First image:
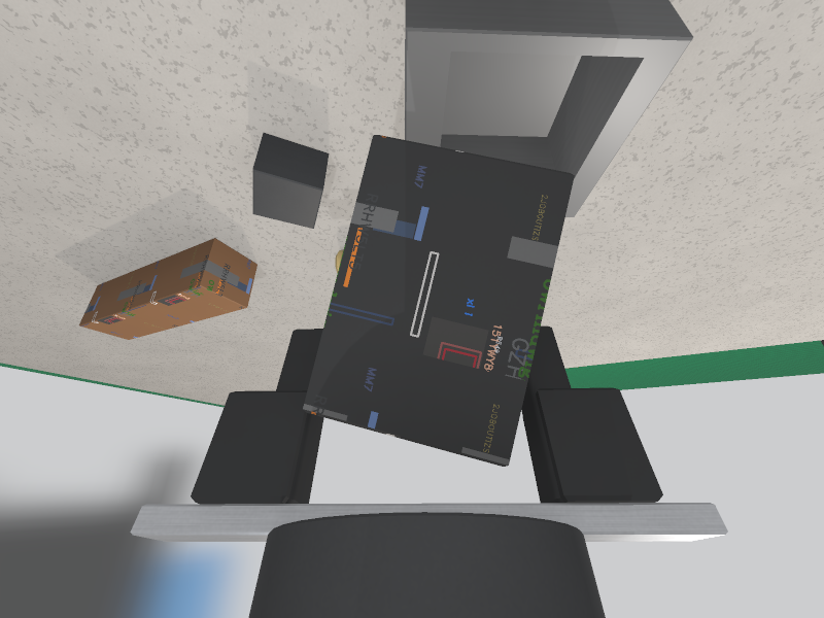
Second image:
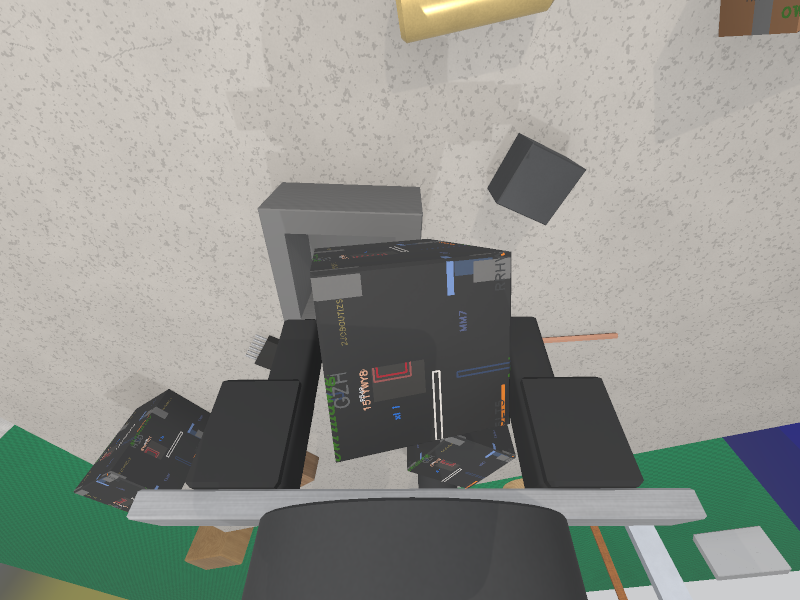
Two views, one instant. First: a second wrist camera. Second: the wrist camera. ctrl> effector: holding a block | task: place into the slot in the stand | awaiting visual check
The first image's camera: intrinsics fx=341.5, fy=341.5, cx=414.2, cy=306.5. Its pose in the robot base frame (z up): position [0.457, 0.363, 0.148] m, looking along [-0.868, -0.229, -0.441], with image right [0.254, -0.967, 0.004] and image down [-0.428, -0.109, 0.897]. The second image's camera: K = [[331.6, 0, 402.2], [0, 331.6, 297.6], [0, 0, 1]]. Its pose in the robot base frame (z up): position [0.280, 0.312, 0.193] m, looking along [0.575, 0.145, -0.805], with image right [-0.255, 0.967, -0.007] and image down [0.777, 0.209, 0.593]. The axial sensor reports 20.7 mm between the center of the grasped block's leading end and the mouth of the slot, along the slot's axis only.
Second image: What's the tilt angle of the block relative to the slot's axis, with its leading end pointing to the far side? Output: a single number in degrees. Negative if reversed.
26

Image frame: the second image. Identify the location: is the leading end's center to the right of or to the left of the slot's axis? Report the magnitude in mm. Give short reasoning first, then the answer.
Leading end at (377, 298), slot at (344, 281)
Gap along the axis ≈ 20.7 mm
Pushed straight in, it lands at (380, 275)
Its miss has a component of 34.8 px right
Scale that way ≈ 1.85 px/mm
Offset = 34.8 / 1.85 = 18.8 mm
Answer: 18.8 mm right

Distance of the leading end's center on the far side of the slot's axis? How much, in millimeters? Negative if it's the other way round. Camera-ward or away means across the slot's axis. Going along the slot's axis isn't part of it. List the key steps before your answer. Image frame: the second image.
The second image: leading end at (377, 298), slot at (344, 281)
The first image: leading end at (464, 192), slot at (518, 140)
Let g be the gap along the axis, d the offset away from the second image's camera, and s the offset to the right in the second image
s ≈ 18.8 mm
In the second image it looks 3.6 mm out along the axis: 0.57 g + 0.82 d - 0.07 s = 3.6
In the first image it looks 9.8 mm out along the axis: 0.65 g - 0.6 d - 0.46 s = 9.8
Solving: g = 20.7 mm, d = -8.4 mm
Answer: -8.4

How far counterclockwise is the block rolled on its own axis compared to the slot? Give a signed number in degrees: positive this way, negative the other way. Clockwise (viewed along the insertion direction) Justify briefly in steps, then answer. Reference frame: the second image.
Across its leading end, its midline runs from (324, 304) to (428, 292)
Matched to the slot, that would run from (324, 302) to (428, 294)
So it's rolled about 3° counterclockwise
Answer: 3

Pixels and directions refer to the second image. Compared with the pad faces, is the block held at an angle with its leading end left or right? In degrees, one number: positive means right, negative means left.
-14
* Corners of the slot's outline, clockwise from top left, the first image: (451, 51), (644, 57), (562, 198), (434, 195)
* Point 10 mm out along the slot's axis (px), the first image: (522, 160)
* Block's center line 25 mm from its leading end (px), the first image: (447, 263)
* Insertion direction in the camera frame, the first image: [0.00, -0.90, 0.44]
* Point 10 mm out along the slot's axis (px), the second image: (341, 292)
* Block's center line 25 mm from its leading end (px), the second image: (387, 311)
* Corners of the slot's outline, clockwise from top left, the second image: (284, 233), (395, 237), (393, 321), (300, 318)
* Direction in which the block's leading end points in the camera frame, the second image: [-0.23, -0.22, 0.95]
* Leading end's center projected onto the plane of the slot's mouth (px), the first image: (460, 150)
